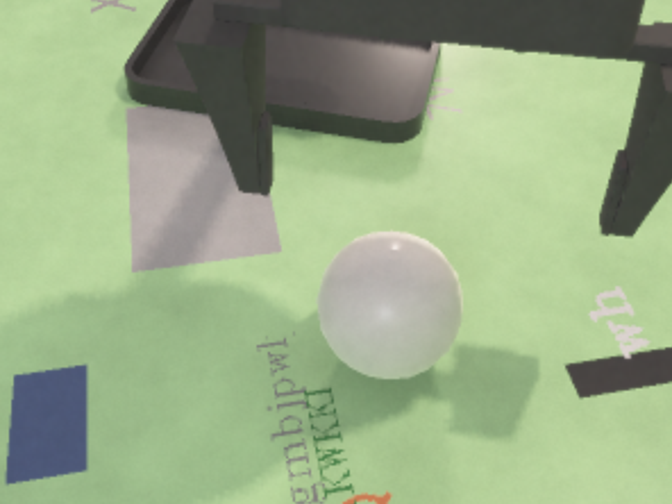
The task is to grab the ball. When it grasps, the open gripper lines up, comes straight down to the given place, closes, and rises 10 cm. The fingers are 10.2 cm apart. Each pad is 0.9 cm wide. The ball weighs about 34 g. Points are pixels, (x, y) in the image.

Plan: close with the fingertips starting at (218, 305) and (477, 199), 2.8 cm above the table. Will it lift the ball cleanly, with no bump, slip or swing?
No.
